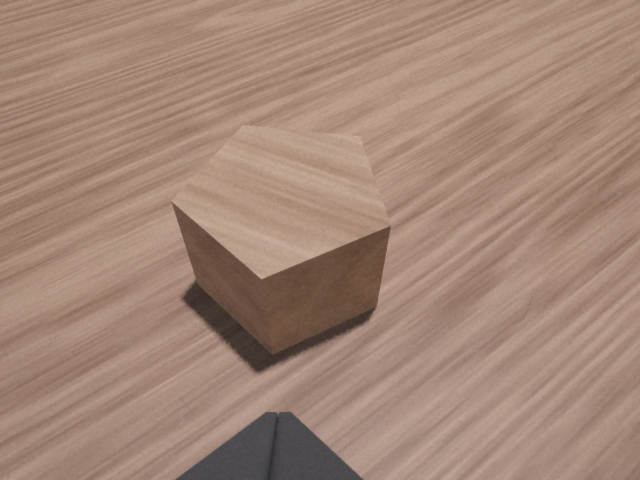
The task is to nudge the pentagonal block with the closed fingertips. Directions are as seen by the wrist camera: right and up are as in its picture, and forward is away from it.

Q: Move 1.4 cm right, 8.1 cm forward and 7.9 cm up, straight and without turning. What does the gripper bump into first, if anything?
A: The pentagonal block

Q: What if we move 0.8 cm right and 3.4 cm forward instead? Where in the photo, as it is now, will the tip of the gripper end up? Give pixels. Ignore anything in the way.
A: (319, 392)

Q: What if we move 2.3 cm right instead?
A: (387, 440)

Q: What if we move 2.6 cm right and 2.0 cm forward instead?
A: (389, 409)
